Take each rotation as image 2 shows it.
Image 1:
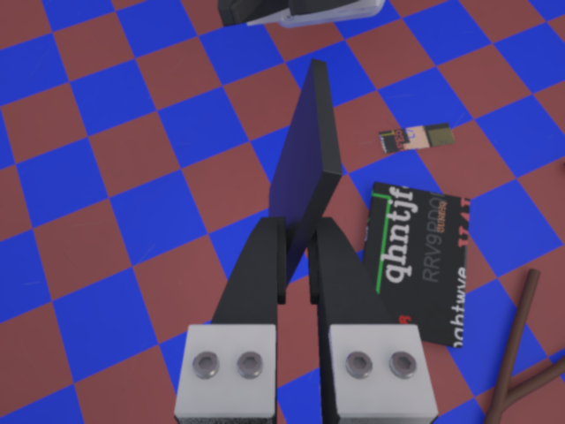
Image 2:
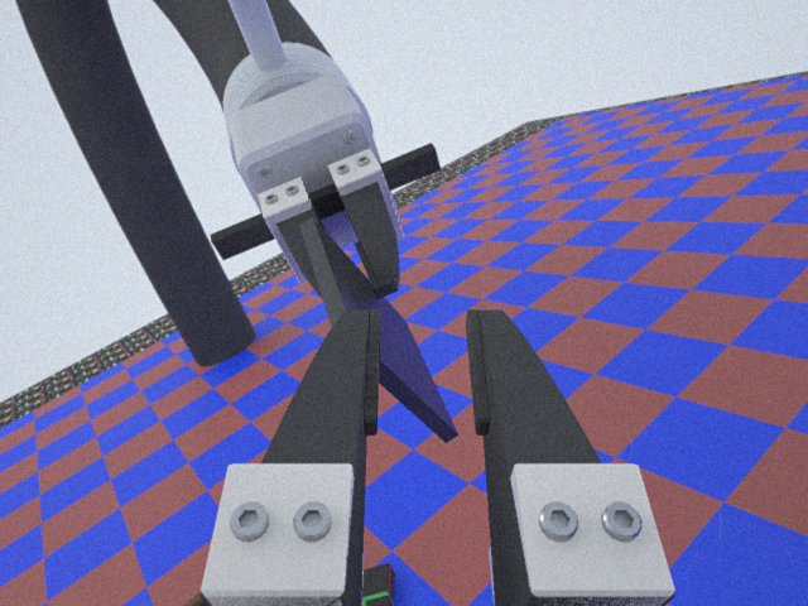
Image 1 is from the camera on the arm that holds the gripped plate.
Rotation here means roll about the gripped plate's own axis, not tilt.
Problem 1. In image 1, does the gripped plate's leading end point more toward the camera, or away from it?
away
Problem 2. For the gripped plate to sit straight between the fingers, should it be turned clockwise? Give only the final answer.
yes
